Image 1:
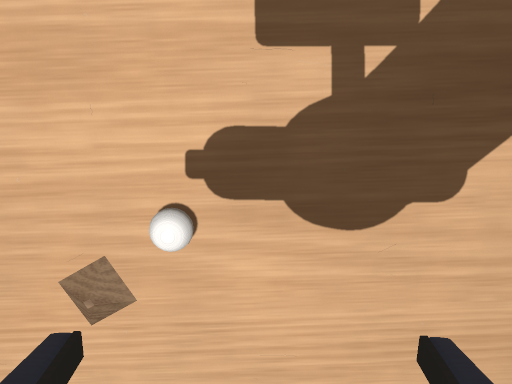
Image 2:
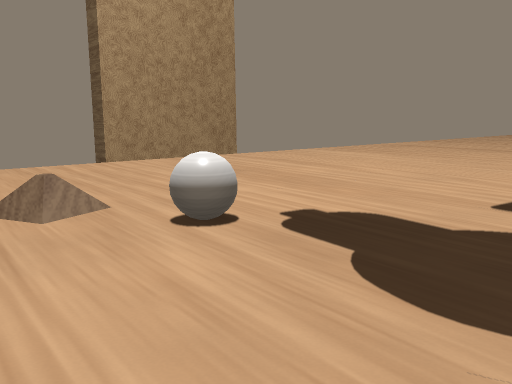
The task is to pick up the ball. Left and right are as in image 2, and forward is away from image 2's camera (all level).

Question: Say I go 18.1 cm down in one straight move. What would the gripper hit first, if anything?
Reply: Nothing
